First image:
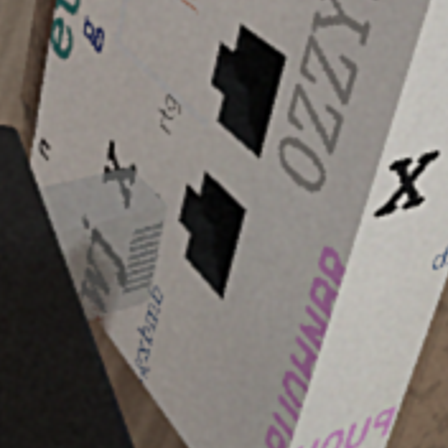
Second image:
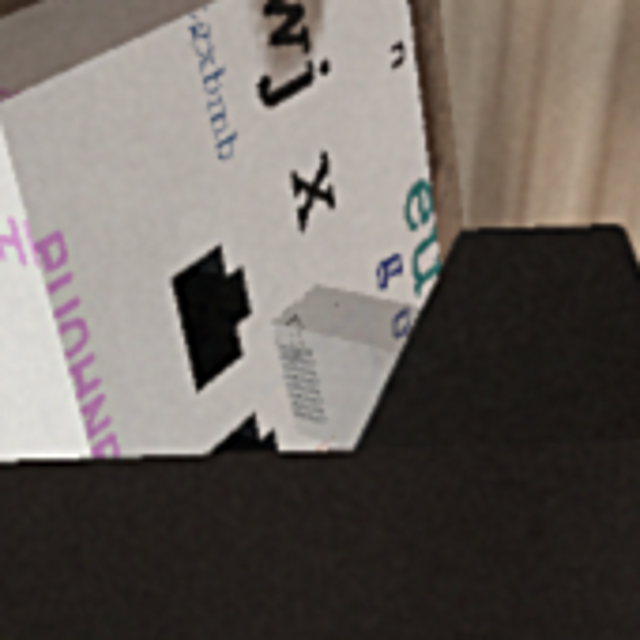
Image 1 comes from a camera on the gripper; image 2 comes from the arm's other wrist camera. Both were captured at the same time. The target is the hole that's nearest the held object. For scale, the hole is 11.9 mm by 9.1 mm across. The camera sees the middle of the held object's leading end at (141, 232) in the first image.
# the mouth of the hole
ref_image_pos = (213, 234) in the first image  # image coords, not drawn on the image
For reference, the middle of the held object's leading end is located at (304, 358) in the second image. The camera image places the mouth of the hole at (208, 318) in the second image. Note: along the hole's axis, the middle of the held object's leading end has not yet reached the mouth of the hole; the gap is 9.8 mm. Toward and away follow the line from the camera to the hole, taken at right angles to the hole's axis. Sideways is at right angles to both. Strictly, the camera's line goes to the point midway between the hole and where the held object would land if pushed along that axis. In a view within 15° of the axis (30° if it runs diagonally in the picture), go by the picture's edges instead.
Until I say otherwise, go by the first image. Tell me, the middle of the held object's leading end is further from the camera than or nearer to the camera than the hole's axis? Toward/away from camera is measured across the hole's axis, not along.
nearer

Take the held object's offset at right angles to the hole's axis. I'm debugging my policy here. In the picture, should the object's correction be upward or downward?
Downward

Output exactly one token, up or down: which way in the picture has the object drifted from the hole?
up

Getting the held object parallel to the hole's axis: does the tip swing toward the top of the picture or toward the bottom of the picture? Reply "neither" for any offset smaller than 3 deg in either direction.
neither

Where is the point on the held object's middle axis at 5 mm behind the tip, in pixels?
(101, 243)

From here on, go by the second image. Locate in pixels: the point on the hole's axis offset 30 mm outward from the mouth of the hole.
(500, 383)

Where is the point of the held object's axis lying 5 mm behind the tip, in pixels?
(350, 370)

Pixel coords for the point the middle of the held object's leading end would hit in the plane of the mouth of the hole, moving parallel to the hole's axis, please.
(216, 338)

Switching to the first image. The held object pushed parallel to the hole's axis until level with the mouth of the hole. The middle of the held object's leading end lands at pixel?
(215, 214)

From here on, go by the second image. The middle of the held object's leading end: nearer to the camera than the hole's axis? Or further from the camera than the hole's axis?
further

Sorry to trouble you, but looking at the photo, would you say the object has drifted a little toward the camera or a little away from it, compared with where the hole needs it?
away
